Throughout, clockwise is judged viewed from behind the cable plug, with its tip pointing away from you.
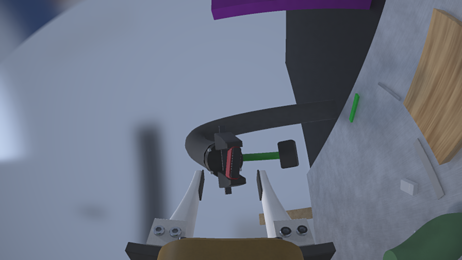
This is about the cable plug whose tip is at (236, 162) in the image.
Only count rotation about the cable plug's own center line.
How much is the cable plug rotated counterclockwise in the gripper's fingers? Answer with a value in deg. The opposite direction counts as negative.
+11
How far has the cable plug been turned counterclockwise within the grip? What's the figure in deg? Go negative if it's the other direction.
+11
